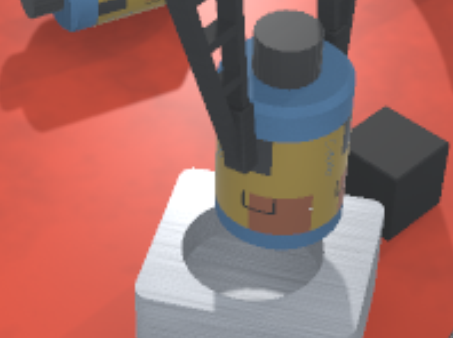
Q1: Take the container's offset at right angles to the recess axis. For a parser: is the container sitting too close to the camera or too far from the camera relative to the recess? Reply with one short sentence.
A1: It is too far from the camera.
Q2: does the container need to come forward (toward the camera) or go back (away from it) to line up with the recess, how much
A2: forward, 6.7 mm
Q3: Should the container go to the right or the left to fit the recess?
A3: It should go to the left.
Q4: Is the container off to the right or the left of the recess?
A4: It's off to the right.
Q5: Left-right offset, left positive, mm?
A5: -6.7 mm
